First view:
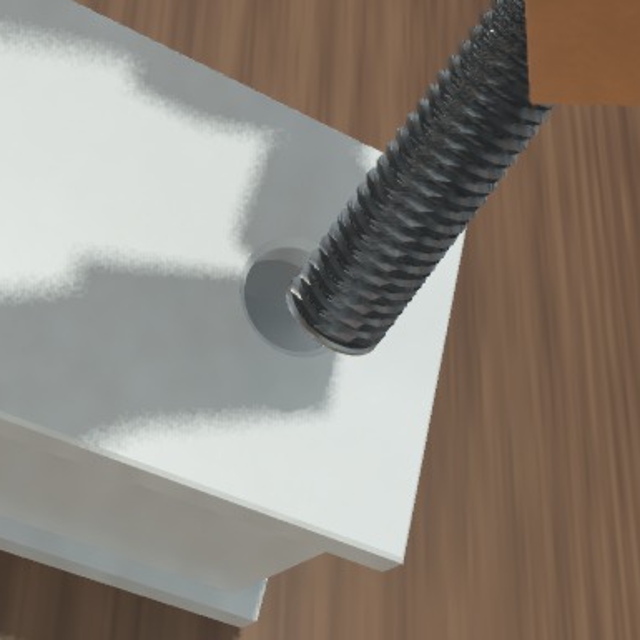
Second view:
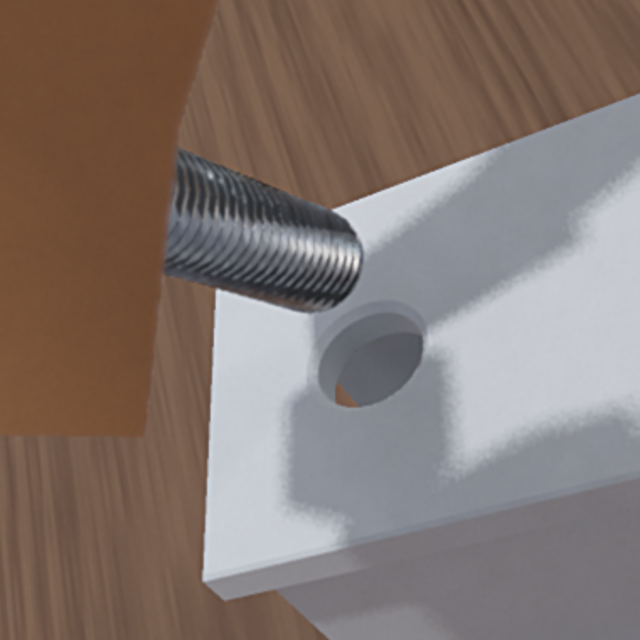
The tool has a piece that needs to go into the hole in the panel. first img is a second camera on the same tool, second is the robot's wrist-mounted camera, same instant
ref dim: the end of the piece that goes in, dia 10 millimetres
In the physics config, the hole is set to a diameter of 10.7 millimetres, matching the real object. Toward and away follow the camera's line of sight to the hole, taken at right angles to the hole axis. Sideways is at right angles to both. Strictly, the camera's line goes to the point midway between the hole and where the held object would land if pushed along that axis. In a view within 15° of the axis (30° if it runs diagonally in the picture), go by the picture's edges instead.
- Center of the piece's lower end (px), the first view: (331, 317)
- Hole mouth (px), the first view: (298, 295)
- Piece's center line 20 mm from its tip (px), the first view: (452, 151)
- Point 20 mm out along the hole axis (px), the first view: (399, 217)
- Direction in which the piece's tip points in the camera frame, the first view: [-0.56, 0.78, 0.29]
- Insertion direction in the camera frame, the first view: [-0.55, 0.48, 0.68]
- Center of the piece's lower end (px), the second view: (315, 262)
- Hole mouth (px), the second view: (365, 354)
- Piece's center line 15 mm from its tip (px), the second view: (239, 236)
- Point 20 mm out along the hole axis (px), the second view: (258, 228)
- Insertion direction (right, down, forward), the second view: [0.62, 0.54, 0.57]
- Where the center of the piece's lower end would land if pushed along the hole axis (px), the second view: (358, 313)
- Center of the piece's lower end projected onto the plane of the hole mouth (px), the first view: (290, 347)

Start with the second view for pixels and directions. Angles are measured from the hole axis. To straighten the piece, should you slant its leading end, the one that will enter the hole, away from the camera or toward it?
toward

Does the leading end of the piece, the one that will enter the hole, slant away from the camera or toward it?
away

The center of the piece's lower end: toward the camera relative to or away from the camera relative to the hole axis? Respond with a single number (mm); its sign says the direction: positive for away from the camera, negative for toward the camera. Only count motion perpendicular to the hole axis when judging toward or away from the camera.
4.9

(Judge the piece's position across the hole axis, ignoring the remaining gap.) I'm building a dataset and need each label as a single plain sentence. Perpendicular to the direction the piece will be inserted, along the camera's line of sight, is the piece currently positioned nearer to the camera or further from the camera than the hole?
It is positioned further from the camera.
